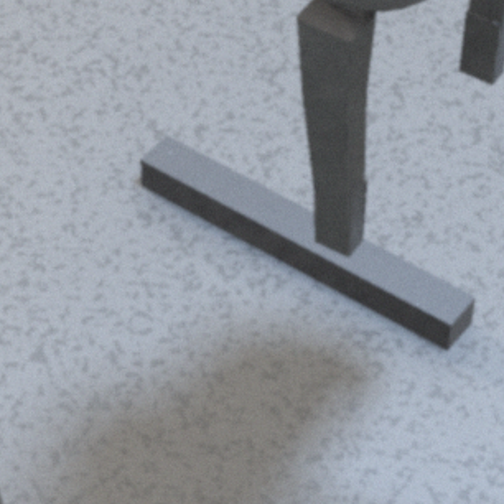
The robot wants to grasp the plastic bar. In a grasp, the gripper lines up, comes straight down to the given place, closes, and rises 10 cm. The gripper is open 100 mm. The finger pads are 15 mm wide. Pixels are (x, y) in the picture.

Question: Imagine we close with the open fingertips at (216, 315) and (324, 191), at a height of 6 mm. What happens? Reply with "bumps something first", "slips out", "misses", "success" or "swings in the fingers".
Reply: success
